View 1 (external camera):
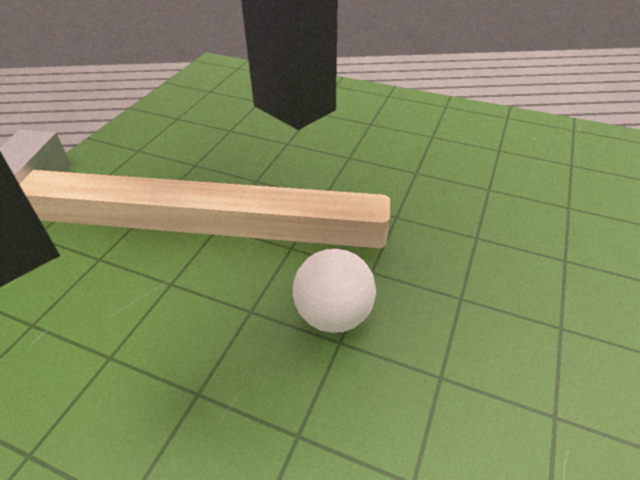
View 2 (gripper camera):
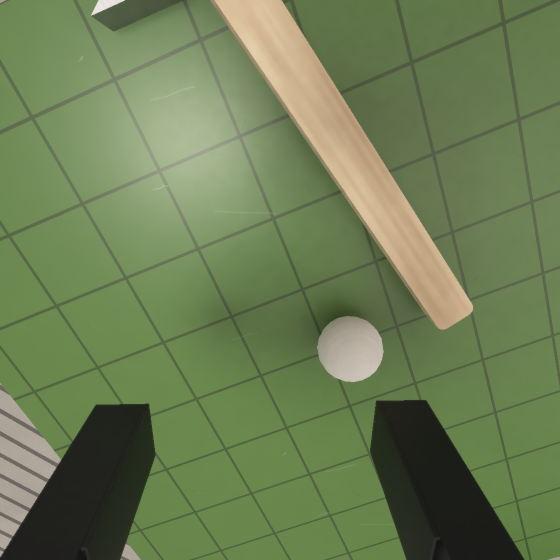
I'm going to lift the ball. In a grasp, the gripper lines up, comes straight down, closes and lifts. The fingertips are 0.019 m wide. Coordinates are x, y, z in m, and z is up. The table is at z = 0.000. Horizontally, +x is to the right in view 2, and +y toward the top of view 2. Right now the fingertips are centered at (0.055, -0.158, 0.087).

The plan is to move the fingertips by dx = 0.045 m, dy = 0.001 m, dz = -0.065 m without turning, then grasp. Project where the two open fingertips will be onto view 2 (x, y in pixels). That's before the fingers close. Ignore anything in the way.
(290, 324) and (431, 324)

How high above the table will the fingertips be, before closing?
0.022 m

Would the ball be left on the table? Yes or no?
Yes
